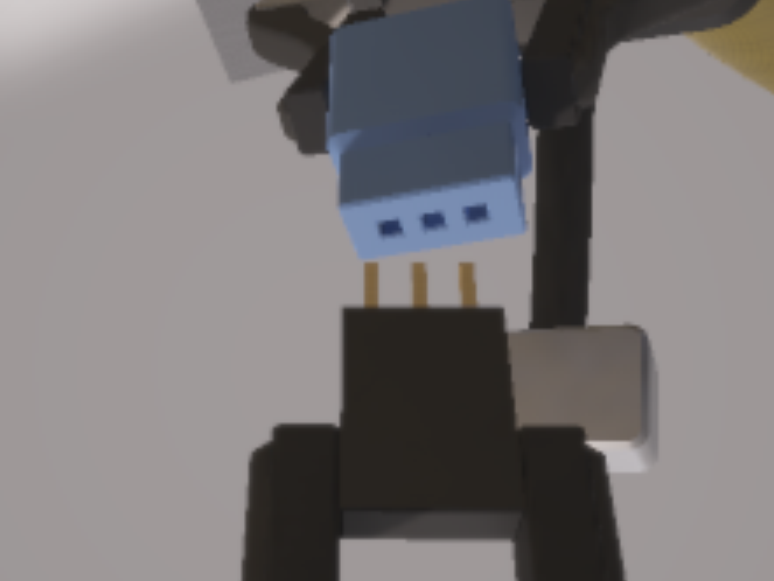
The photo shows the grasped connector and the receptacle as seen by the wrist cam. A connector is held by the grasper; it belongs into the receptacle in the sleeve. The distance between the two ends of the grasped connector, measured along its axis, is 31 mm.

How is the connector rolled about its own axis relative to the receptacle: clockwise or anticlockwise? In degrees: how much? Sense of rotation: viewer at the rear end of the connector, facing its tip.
Clockwise, 16 degrees
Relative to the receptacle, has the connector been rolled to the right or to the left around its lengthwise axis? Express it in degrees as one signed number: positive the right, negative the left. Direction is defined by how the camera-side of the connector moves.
16
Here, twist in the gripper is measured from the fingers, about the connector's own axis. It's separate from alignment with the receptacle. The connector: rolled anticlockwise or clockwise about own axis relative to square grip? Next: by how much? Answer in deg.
0 degrees
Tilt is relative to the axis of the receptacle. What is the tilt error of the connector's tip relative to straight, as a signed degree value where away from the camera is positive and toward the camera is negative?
+2°
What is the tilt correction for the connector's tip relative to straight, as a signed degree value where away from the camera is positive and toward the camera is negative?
-2°
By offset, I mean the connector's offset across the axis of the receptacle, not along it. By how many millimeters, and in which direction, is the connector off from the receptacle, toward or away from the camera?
4.2 mm toward the camera
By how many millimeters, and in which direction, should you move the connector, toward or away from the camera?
4.2 mm away from the camera
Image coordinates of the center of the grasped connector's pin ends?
(418, 267)
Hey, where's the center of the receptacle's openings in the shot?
(433, 221)
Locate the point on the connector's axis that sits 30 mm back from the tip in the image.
(430, 519)
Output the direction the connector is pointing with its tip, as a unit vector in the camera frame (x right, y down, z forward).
[0.01, -0.81, 0.58]
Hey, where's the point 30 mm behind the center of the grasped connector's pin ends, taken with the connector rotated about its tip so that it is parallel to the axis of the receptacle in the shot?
(425, 525)
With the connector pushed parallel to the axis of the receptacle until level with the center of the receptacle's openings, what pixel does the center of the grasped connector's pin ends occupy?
(416, 197)
